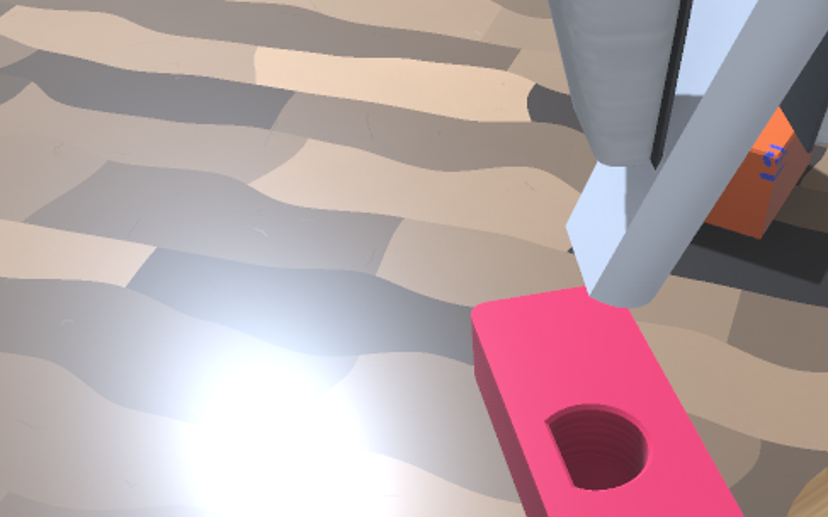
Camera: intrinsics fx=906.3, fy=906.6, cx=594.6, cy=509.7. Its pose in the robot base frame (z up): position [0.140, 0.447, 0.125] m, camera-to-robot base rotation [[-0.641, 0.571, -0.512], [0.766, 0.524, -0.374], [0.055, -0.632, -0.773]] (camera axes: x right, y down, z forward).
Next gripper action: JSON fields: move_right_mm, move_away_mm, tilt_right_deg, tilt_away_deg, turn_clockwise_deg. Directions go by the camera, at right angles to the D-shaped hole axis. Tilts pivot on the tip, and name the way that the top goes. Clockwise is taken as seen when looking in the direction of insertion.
{"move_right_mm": 0.2, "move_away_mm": -4.2, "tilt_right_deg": -21, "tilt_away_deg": 3, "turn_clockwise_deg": -2}
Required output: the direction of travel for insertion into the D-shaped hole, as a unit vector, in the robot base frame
[0.00, 0.00, -1.00]
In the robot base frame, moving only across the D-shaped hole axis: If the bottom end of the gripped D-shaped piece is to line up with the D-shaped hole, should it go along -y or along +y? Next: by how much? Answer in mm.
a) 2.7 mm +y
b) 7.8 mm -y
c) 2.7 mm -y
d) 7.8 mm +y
a
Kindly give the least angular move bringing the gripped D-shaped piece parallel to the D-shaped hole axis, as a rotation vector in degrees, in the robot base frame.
[19, 10, 0]
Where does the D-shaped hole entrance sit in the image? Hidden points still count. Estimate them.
[593, 445]
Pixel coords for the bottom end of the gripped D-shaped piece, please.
[606, 264]
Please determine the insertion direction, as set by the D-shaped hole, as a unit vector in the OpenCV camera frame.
[-0.05, 0.63, 0.77]
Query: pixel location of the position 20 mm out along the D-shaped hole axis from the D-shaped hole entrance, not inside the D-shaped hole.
[601, 353]
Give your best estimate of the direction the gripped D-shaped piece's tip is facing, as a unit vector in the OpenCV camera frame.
[-0.41, 0.52, 0.75]
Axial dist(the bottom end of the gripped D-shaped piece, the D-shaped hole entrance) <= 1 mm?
No
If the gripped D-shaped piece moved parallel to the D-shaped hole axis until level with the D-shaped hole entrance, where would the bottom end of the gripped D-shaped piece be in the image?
[593, 427]
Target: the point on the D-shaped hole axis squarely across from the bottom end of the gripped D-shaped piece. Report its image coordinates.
[606, 282]
